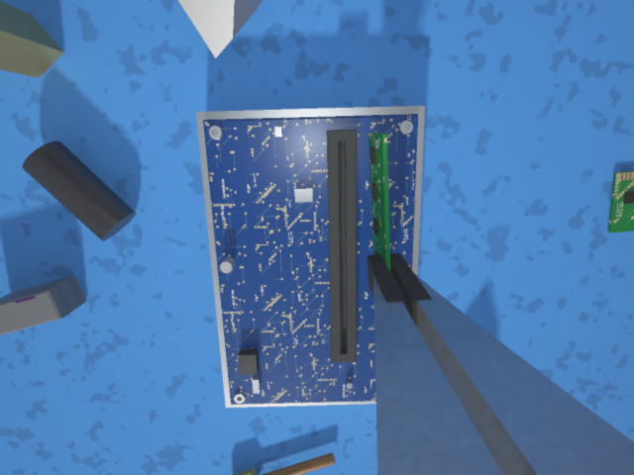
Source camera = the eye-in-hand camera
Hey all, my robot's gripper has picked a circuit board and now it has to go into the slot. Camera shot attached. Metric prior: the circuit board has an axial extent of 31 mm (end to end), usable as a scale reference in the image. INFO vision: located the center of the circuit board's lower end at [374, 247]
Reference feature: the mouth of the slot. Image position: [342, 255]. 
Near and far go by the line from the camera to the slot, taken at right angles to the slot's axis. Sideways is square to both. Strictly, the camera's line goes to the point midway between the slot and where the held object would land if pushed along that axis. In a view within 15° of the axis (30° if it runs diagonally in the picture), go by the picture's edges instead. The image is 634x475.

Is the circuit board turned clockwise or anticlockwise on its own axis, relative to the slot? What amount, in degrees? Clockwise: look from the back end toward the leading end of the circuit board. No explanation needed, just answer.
Anticlockwise, 3 degrees
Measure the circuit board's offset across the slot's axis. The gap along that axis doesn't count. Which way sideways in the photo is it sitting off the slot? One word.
right
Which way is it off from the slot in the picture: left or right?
Right
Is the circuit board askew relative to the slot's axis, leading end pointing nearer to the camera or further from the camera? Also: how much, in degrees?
Nearer, 2 degrees
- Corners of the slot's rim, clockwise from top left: [338, 143], [345, 143], [347, 352], [340, 352]
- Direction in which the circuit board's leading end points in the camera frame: [-0.02, -0.29, 0.96]
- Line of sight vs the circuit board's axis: 21 degrees
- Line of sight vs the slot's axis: 18 degrees
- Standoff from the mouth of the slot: 3.1 mm
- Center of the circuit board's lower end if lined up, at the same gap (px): [343, 257]
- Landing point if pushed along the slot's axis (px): [373, 246]
